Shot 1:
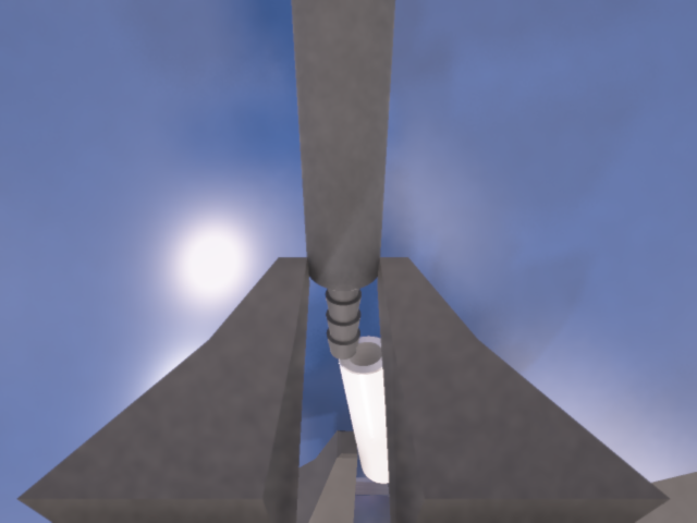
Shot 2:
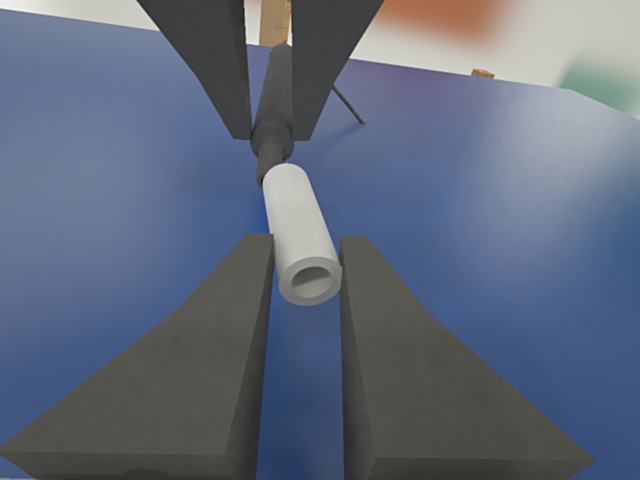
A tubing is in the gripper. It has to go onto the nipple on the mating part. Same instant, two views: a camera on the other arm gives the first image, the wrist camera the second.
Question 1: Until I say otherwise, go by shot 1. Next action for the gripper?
Tilt the tubing's rear end 9° left and 4° to the far side, pivoting on its leading end. Move the tubing 5.3 mm left. Then slide it straight on.
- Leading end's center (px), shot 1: [365, 353]
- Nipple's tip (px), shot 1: [343, 349]
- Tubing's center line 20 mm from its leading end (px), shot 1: [375, 410]
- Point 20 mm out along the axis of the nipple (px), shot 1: [343, 403]
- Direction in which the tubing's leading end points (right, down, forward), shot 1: [-0.16, -0.87, -0.47]
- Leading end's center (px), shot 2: [285, 184]
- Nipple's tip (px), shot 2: [267, 181]
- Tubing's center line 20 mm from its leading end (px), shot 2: [296, 223]
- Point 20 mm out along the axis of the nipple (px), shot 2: [262, 225]
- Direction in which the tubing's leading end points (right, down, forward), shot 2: [-0.19, -0.58, 0.79]
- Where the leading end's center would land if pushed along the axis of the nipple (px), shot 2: [285, 182]
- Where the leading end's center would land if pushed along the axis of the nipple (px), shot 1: [365, 350]
